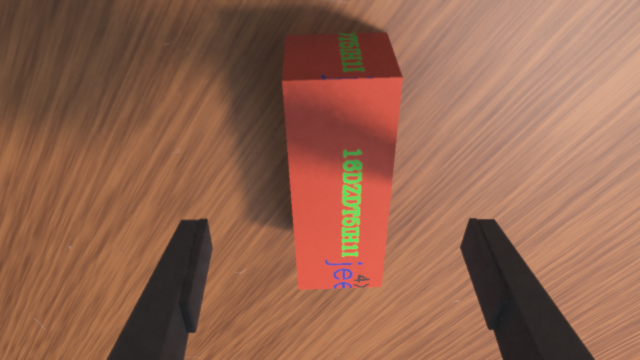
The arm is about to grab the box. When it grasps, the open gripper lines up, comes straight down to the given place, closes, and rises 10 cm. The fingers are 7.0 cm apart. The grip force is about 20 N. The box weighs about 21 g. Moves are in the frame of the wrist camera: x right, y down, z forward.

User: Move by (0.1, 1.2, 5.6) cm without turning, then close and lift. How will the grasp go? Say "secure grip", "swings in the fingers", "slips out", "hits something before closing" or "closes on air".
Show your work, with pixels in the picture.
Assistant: Open fingertips: (245, 246) and (422, 246)
Their height above the table: 1.5 cm
Way in: clear.
The fingers overlap it by 1.5 cm from their tips.
Width at the pads: 3.1 cm
Once gripped, the pads press on it head-on.
Weight: about 21 g
Center of mass: (338, 173), 3.7 cm horizontally from the middle of where it's gripped
The pads can hold that.
Answer: secure grip

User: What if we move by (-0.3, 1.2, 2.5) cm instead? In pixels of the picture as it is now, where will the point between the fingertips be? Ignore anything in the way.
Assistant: (324, 260)

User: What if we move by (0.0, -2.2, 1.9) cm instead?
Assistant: (336, 157)

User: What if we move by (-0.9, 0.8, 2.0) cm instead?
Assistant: (308, 249)

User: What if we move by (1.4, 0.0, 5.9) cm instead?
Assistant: (368, 216)
